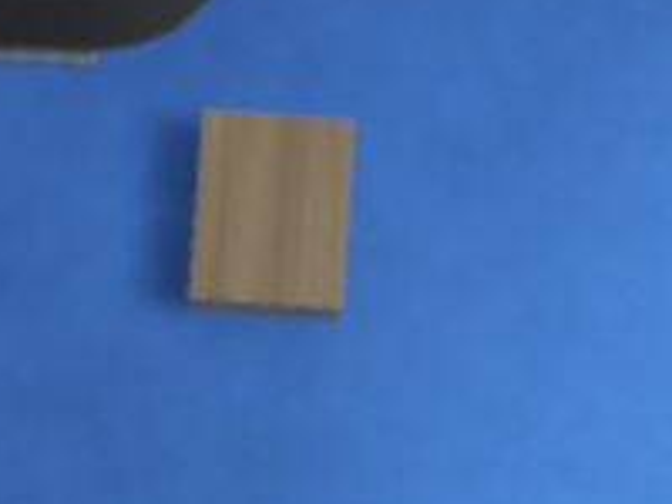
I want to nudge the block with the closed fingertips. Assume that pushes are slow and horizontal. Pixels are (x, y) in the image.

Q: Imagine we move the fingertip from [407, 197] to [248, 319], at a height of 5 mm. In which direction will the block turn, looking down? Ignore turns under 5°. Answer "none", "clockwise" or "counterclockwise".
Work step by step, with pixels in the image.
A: In the image, it goes mostly left.
The center of mass is at [270, 216].
The push's line passes below the center of mass.
Pushing left, below the center of mass, turns it clockwise.
Answer: clockwise
